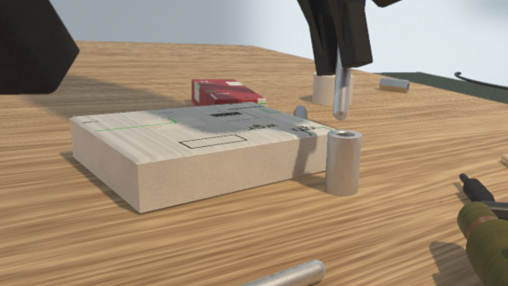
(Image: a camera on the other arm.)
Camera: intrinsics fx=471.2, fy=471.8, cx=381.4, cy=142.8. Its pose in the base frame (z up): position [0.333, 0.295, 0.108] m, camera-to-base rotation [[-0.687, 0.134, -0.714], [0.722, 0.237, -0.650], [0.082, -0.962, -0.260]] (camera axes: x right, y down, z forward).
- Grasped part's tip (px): (340, 119)
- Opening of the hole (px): (344, 133)
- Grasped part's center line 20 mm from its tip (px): (343, 72)
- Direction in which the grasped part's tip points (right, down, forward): [-0.05, 0.98, -0.19]
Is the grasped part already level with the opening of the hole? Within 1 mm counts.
No
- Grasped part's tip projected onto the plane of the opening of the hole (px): (339, 136)
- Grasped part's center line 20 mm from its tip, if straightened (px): (343, 69)
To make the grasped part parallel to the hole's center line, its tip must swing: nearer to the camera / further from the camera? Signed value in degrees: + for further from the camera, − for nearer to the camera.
26.0
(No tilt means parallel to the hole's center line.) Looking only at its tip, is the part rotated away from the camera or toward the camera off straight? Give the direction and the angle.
Toward the camera, 26.0°
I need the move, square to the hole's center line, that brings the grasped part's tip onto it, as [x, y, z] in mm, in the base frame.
[-4.6, -1.6, 0.0]
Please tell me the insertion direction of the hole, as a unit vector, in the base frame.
[0.00, 0.00, -1.00]
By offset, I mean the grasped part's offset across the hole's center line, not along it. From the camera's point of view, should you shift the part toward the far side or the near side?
The far side
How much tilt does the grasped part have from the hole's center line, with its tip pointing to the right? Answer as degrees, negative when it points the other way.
-0.2
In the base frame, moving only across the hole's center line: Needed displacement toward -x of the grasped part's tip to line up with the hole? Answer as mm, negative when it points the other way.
4.6
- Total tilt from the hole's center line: 26.0°
